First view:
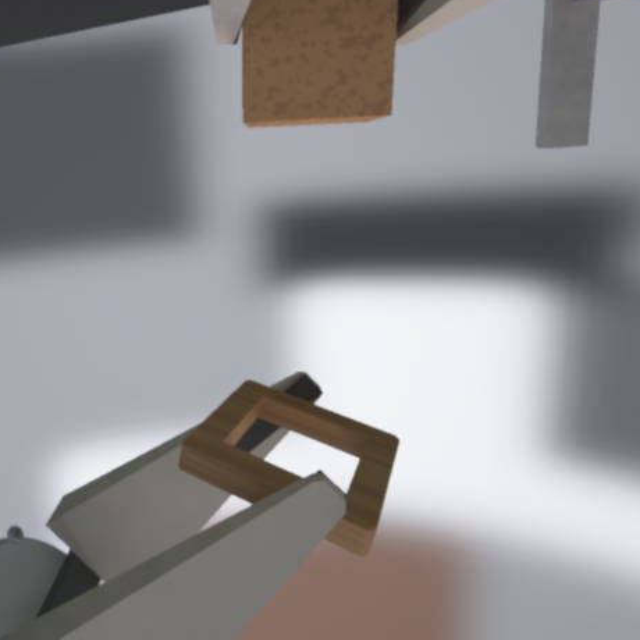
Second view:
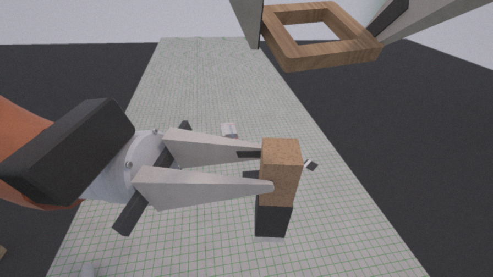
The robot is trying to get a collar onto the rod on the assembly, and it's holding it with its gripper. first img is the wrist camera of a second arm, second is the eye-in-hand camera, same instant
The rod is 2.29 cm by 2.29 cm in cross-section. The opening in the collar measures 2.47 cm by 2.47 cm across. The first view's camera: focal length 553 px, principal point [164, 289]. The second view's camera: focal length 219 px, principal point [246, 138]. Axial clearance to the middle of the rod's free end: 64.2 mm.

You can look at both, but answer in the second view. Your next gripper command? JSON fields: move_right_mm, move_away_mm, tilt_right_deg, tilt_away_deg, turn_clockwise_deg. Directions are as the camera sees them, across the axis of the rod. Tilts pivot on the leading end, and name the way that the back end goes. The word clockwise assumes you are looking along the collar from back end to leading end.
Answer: {"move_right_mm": -3.3, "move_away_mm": 0.0, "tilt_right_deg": -5, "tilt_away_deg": 11, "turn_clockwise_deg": 18}
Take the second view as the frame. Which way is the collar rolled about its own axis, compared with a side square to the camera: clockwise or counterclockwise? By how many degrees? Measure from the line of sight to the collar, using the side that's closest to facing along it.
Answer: Counterclockwise, 34°
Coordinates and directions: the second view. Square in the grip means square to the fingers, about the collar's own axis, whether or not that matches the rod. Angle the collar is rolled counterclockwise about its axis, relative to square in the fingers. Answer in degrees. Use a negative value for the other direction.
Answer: 18
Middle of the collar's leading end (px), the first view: [298, 439]
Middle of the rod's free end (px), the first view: [310, 122]
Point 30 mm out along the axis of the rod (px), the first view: [306, 286]
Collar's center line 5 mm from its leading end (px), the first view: [293, 459]
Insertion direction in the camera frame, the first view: [-0.04, -0.97, -0.24]
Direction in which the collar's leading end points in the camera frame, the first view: [0.16, -0.94, -0.31]
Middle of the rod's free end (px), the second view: [281, 150]
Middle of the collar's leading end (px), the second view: [310, 39]
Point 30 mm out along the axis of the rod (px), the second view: [289, 108]
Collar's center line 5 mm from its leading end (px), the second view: [313, 26]
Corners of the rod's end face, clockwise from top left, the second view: [262, 137], [298, 138], [303, 165], [263, 163]
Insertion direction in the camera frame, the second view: [-0.02, 0.75, 0.66]
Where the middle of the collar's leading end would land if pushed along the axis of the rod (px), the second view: [287, 151]
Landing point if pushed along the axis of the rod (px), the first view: [304, 123]
